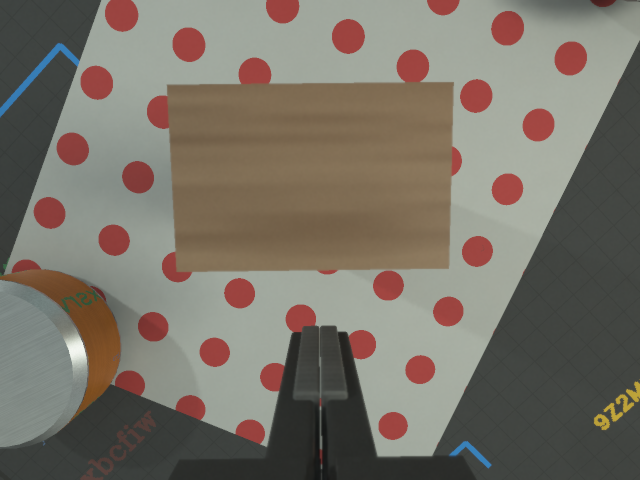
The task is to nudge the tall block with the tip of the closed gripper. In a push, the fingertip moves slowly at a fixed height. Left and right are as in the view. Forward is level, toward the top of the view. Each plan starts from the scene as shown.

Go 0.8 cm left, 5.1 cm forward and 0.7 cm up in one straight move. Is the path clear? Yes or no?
No

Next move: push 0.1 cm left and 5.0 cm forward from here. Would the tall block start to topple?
Yes.

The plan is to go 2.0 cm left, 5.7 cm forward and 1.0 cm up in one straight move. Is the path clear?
No

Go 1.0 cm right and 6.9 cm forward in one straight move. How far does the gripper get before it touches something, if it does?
About 2.7 cm
